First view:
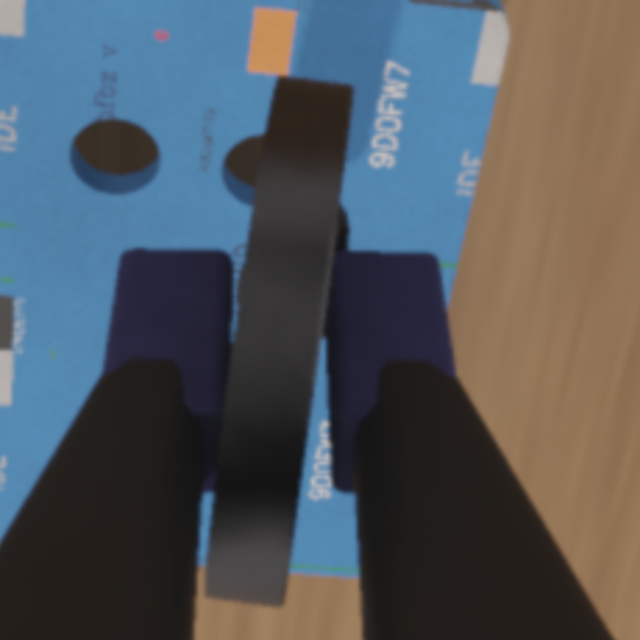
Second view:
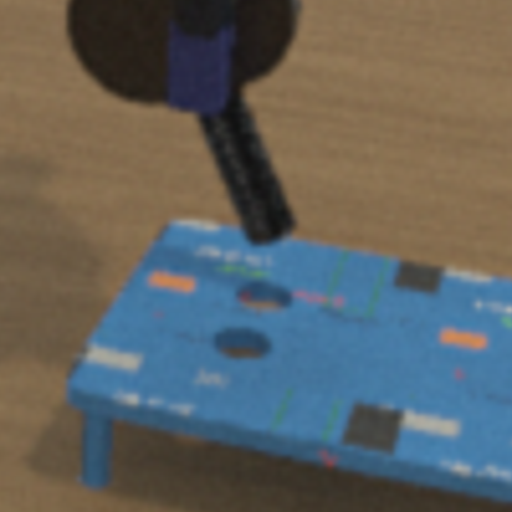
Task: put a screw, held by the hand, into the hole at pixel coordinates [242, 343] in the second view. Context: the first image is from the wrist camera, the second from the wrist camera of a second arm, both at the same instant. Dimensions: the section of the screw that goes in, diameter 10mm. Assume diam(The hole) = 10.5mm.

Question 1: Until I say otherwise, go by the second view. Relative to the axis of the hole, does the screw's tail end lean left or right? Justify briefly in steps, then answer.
Tip at (272, 232)
20 mm back along its center line: (233, 138)
If it were straight, that would be at (283, 131)
The difference has a component of 48.9 px left
At about 5.68 px/mm, that's 48.9 / 5.68 = 8.6 mm
Its tail end leans asin(8.6 / 20) = 25° that way, so its tip points right
Answer: Left
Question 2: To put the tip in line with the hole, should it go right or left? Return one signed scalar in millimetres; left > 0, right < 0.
3.1
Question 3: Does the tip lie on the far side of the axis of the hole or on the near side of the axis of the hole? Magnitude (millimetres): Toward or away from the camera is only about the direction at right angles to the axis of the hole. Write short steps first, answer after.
The second view: tip at (272, 232), hole at (242, 343)
The first view: tip at (304, 227), hole at (115, 157)
Let g be the gap along the axis, d the offset away from the second view's camera, and s the offset to the right in the second view
s ≈ 3.1 mm
In the second view it looks 20.5 mm out along the axis: 0.85 g + 0.52 d = 20.5
In the first view it looks 21.5 mm across the axis (right is positive): 0.97 d + 0.25 s = 21.5
Solving: g = 11.0 mm, d = 21.4 mm
Answer: 21.4 mm to the far side
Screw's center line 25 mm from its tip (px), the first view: (293, 280)
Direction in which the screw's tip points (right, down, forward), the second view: [0.38, 0.85, 0.37]
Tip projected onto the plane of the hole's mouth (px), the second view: (266, 285)
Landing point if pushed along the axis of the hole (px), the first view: (303, 170)
